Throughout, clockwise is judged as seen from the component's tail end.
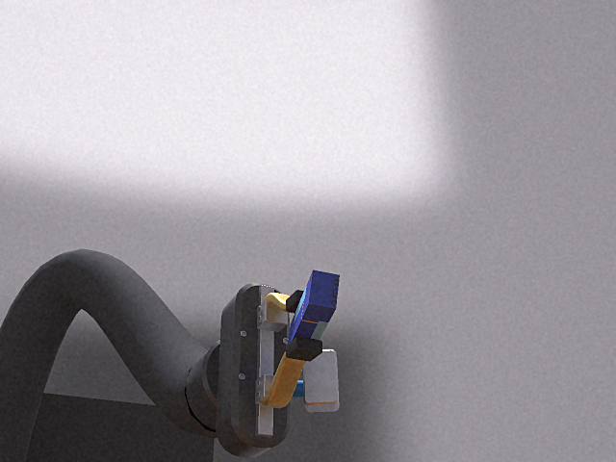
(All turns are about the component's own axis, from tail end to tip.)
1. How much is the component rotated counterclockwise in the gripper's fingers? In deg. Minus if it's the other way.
8

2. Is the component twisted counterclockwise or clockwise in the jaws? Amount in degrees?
8° counterclockwise
